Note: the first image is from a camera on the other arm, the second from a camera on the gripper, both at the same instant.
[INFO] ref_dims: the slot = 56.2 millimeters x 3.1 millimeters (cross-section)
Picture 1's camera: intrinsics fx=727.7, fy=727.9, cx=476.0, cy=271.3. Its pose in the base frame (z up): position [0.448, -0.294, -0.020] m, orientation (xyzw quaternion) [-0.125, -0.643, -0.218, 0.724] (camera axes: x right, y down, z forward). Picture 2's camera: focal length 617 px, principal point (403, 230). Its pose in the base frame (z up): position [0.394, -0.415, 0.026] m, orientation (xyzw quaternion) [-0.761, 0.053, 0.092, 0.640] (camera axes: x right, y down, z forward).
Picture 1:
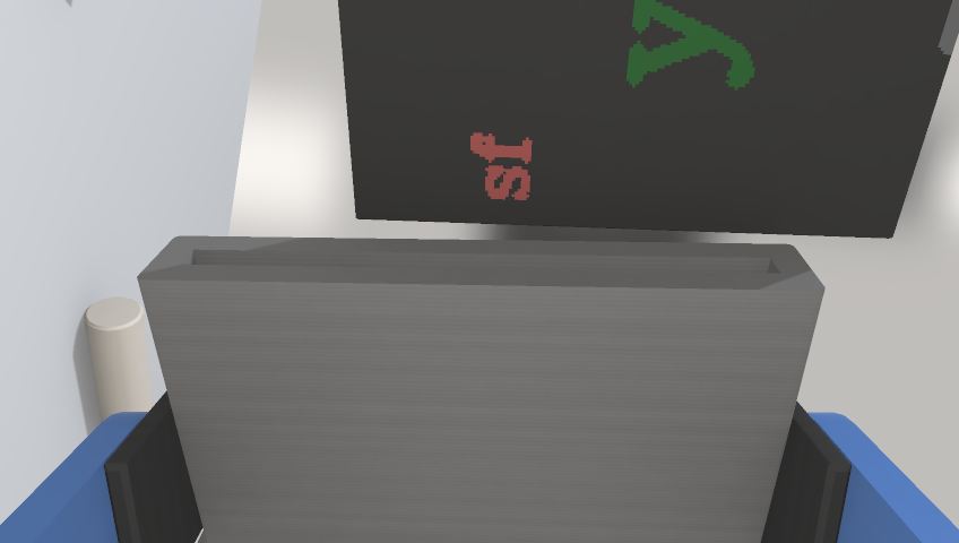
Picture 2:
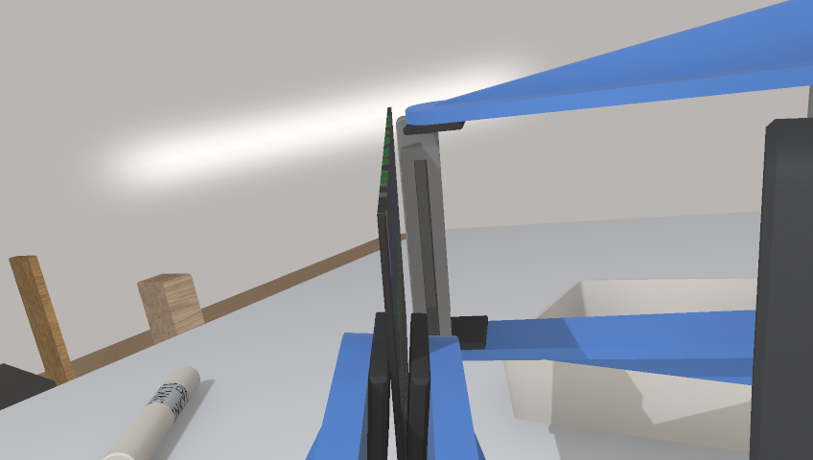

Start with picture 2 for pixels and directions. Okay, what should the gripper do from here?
Move the gripped card 7.4 mm to the right and 13.9 mm further from the camera. Then slide it straight in.
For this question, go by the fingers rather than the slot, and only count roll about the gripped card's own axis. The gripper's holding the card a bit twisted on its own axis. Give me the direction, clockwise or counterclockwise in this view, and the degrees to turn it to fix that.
Clockwise, 5°
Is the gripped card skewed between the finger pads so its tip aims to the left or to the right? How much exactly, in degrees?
left, 1°
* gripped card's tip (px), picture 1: (618, 227)
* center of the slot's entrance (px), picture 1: (475, 261)
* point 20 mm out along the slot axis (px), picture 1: (473, 45)
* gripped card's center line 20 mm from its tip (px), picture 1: (641, 24)
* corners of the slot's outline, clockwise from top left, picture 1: (193, 249), (770, 257), (780, 273), (180, 264)
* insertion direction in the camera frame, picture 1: [0.01, 0.88, 0.48]
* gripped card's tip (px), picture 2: (397, 217)
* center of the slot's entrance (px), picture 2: (428, 268)
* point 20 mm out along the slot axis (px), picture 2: (432, 303)
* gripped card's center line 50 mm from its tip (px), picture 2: (398, 305)
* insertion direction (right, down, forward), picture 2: [0.00, -0.33, 0.94]
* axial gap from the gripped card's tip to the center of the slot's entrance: 0.6 mm
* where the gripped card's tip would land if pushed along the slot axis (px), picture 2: (397, 217)
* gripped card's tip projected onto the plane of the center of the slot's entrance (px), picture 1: (617, 232)
